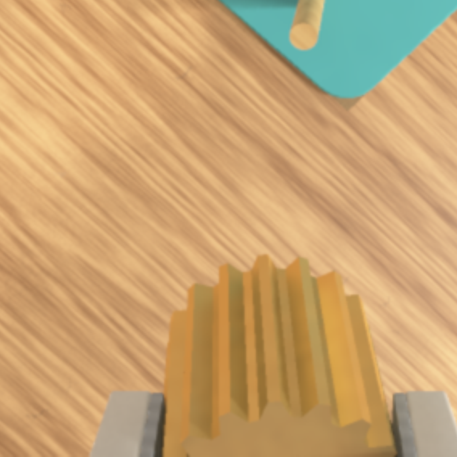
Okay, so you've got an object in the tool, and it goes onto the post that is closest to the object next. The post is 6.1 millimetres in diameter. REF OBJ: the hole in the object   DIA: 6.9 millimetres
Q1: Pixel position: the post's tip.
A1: (303, 36)

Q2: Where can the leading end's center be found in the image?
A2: (268, 336)

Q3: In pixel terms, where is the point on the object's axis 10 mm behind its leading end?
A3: (274, 408)

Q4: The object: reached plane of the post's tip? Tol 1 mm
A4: no

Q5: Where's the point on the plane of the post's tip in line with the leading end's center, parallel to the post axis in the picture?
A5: (317, 51)

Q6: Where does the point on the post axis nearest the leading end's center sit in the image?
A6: (241, 310)

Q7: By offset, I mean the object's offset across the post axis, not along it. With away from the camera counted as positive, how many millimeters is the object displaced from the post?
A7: 3 mm

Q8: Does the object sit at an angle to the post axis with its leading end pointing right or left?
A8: left
